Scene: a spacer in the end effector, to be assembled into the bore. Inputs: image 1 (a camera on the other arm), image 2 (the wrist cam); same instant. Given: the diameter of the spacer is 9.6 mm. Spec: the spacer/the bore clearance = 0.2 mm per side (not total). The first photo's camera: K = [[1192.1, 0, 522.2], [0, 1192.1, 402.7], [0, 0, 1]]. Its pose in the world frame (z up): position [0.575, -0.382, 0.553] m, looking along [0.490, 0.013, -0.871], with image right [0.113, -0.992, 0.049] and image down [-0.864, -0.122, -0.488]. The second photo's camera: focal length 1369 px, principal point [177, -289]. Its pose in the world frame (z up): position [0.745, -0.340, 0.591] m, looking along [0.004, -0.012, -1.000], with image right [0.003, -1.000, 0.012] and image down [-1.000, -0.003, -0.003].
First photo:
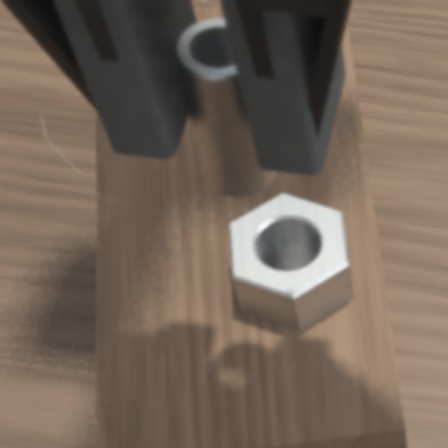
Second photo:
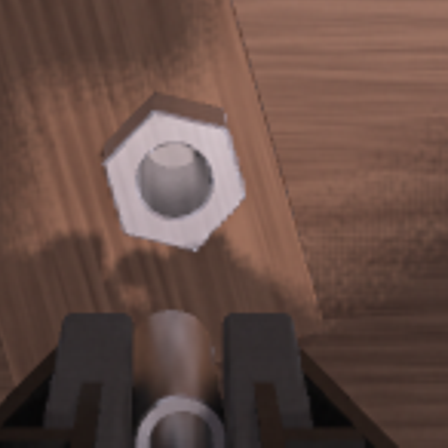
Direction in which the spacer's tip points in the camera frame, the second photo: [-0.06, 0.02, 1.00]
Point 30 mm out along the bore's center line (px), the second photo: [177, 270]
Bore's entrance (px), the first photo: [288, 242]
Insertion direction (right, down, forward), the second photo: [-0.01, 0.00, 1.00]
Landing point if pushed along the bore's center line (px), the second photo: [169, 254]
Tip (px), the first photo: [239, 167]
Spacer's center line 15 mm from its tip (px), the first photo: [224, 82]
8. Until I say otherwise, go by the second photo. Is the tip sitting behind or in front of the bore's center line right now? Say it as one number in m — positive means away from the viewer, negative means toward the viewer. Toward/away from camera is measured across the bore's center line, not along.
+0.0098
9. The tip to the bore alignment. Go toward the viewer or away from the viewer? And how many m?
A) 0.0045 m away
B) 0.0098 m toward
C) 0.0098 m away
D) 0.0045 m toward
B
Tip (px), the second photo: [170, 351]
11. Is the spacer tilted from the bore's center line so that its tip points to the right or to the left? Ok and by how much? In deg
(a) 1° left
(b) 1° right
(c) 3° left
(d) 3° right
c
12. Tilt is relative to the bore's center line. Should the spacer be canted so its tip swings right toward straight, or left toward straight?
Right
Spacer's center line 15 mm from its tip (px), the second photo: [178, 416]
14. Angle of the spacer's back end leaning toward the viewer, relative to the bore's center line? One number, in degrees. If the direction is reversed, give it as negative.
+1
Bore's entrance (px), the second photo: [174, 181]
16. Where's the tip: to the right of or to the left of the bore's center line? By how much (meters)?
0.0009 m left
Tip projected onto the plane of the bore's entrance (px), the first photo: [269, 295]
